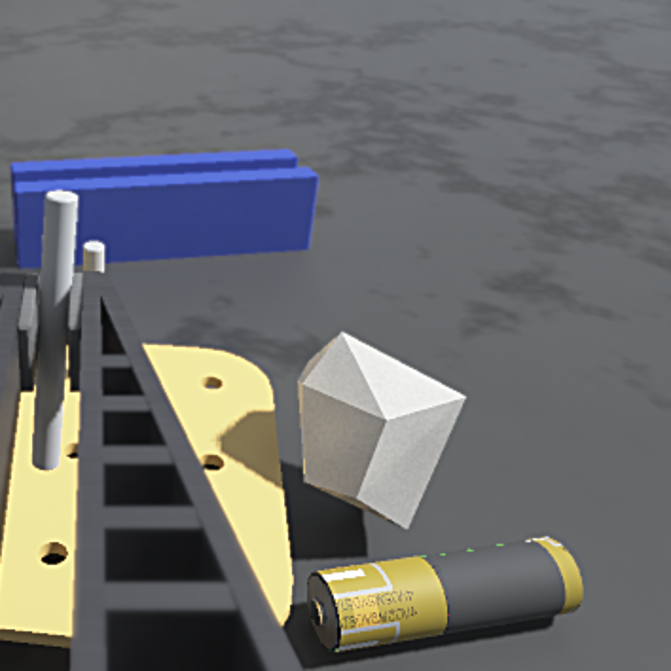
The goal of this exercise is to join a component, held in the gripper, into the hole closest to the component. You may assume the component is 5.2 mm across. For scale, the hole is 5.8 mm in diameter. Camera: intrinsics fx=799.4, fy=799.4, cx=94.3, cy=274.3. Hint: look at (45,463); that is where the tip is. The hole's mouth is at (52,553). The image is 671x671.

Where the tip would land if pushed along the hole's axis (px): (48,552)
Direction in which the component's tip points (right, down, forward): [-0.07, 0.92, 0.38]
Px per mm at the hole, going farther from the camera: 4.0
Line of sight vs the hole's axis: 43°
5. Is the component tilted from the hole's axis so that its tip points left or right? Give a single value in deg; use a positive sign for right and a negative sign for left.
-5
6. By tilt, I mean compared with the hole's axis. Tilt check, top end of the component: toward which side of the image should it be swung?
Left
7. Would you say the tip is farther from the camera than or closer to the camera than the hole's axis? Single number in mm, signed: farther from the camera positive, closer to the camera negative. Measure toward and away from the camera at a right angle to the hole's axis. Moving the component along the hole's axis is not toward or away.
0.4
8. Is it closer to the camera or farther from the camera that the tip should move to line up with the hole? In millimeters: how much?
Closer, 0.4 mm
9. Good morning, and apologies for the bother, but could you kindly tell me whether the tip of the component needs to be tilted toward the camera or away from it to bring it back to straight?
Away
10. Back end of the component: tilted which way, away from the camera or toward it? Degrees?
Away from the camera, 5°
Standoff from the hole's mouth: 22.4 mm
